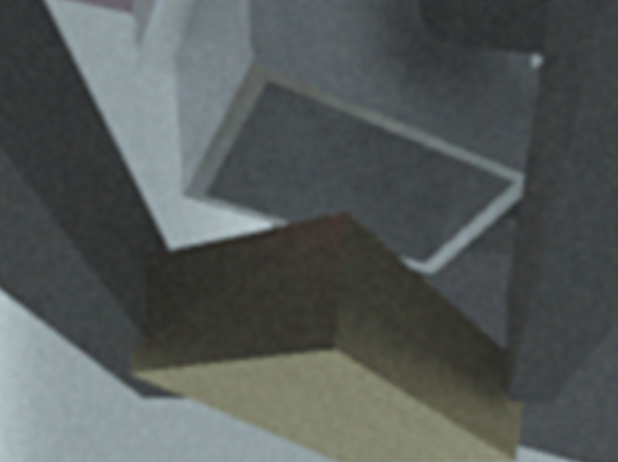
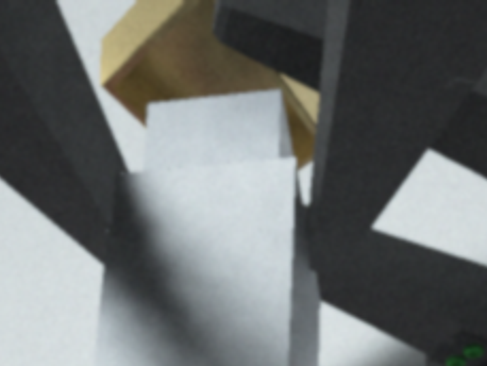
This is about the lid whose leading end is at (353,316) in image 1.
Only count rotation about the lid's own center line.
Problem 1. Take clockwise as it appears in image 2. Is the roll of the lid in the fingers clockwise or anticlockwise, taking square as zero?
clockwise
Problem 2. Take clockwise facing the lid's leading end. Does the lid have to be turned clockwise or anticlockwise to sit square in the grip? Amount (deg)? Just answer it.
anticlockwise, 31°
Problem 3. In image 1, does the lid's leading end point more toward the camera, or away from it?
away
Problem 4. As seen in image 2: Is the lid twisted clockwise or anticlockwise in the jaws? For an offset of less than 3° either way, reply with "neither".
clockwise
